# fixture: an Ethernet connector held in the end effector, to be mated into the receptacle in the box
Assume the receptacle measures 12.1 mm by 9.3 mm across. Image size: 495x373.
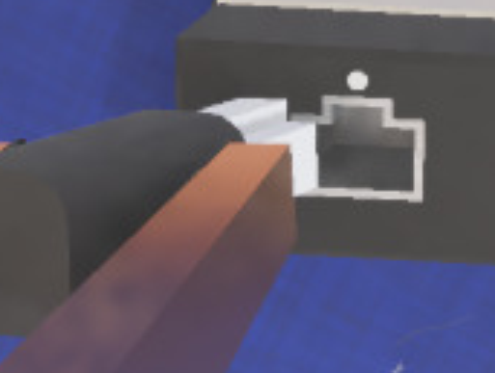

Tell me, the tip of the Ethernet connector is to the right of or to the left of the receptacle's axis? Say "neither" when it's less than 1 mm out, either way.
Left

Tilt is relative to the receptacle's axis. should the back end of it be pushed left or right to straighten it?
right

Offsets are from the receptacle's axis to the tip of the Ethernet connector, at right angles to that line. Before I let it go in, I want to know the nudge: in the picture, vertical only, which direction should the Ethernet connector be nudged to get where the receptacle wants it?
Down

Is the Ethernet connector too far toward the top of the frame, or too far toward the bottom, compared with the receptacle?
Too far toward the top

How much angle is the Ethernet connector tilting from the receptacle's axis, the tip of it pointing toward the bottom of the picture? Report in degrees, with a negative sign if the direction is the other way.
6.6

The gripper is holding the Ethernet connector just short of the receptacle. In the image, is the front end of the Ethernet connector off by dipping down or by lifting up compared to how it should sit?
down

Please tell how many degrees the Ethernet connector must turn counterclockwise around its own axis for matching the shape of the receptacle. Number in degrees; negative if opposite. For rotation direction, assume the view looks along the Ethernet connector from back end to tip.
-3.2

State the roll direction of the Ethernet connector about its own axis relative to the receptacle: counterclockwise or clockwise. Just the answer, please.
Counterclockwise

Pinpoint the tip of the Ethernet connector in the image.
(266, 151)

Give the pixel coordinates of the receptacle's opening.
(357, 157)

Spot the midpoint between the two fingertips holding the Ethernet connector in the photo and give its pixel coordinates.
(130, 185)

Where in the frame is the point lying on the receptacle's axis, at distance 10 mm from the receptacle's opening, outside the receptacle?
(337, 188)

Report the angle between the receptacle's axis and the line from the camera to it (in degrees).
21.4°

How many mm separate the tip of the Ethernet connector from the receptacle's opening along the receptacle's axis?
5.1 mm

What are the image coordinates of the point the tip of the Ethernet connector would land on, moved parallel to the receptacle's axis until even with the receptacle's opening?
(278, 136)
